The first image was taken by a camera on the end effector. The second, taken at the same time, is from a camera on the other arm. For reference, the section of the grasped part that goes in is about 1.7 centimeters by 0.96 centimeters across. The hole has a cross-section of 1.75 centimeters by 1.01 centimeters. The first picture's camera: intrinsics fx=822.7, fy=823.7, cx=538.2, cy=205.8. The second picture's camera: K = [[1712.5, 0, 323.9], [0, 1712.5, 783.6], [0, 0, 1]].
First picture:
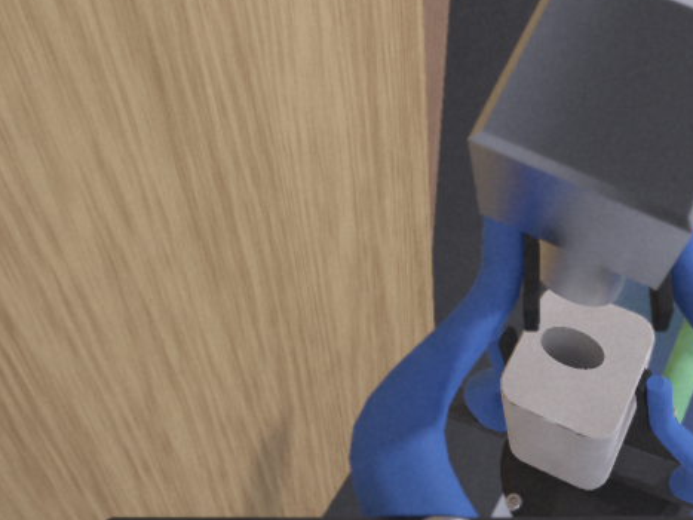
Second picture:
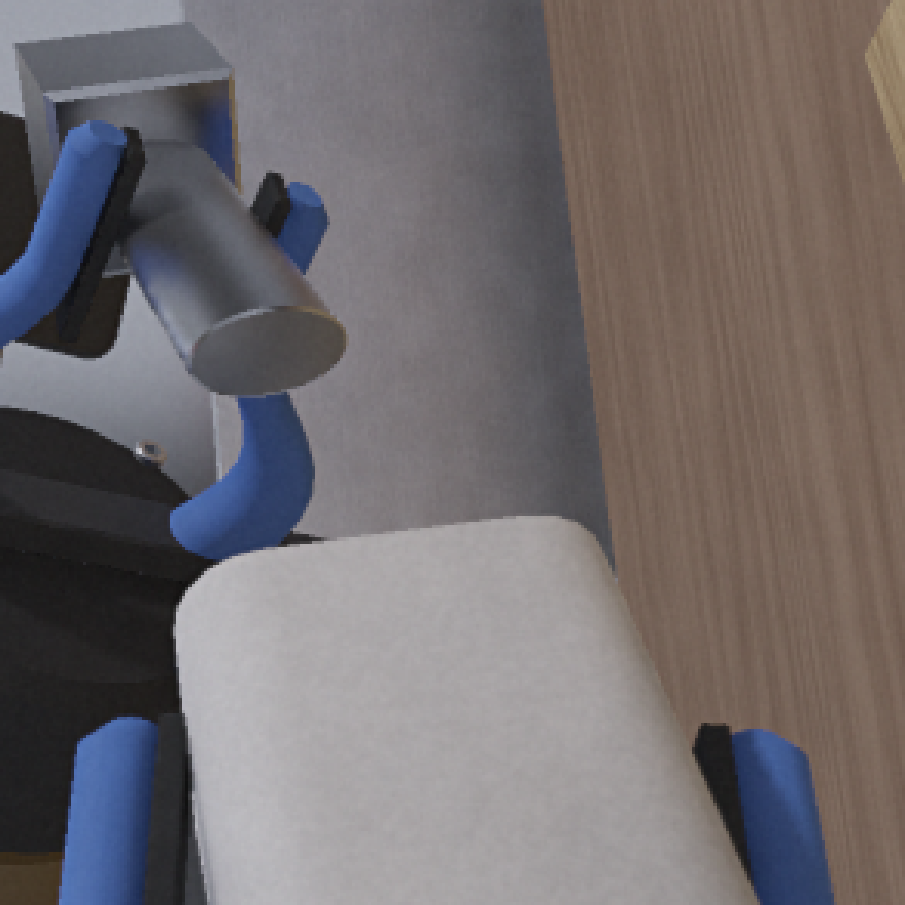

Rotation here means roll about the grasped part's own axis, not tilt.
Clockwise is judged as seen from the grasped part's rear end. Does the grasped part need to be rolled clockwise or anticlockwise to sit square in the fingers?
anticlockwise
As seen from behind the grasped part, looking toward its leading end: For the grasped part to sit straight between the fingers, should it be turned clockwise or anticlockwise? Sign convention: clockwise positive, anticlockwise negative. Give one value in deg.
-24
